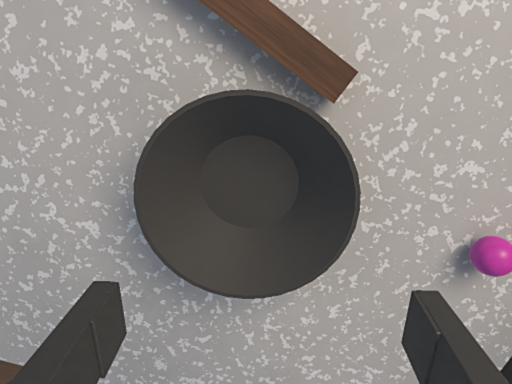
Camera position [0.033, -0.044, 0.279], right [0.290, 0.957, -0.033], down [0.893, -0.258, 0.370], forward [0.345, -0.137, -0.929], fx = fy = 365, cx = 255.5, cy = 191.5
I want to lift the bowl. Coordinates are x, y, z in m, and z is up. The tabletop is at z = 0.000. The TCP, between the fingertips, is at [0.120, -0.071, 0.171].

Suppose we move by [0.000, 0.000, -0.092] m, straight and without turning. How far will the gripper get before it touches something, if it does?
All the way

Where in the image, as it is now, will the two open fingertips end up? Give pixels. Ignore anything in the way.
[179, 207] and [352, 211]

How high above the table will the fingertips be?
0.079 m

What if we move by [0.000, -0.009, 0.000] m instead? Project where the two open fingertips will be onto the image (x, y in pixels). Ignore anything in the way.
[101, 312] and [380, 321]

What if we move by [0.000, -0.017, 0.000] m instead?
[82, 318] and [359, 326]

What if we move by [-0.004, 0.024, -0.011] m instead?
[185, 268] and [458, 276]

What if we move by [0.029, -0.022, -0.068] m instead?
[152, 278] and [333, 283]
